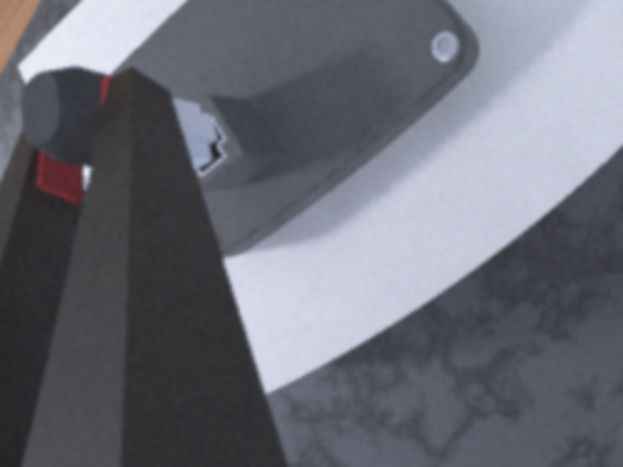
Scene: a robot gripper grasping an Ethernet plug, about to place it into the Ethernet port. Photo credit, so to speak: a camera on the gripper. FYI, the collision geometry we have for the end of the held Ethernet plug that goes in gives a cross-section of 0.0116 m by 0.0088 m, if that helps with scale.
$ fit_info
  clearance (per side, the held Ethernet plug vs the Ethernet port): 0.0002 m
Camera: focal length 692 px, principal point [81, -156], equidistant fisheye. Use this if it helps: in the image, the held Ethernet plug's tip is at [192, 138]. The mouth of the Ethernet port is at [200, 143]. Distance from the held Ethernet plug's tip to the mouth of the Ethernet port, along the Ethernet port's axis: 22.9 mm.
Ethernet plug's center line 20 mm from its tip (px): [116, 124]
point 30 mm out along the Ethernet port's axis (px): [111, 140]
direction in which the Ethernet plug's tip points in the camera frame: [0.74, 0.40, 0.54]
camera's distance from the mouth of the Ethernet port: 15.9 cm
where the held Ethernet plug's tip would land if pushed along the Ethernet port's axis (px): [253, 139]
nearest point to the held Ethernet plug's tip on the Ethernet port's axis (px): [135, 142]

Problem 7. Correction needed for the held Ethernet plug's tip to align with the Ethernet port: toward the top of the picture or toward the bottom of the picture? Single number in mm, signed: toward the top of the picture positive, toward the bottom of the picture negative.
-1.0

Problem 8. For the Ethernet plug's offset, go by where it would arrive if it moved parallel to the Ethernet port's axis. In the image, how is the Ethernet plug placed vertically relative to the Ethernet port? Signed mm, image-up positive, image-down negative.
+1.0 mm

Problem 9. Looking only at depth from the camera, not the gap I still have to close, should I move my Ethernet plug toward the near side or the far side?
Toward the far side.

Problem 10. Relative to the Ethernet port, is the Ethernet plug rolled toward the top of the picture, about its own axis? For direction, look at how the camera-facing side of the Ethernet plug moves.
no

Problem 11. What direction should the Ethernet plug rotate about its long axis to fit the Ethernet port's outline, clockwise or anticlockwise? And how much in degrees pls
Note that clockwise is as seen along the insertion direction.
13 deg anticlockwise

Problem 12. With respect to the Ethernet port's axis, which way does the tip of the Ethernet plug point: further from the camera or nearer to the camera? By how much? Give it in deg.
5 deg nearer

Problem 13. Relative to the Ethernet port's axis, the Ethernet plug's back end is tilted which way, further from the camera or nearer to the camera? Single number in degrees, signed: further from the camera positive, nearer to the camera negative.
+5

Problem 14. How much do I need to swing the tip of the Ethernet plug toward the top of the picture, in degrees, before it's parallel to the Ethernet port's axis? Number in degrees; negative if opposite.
+5

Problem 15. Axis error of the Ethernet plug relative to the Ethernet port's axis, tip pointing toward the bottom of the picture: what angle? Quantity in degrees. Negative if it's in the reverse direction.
+5
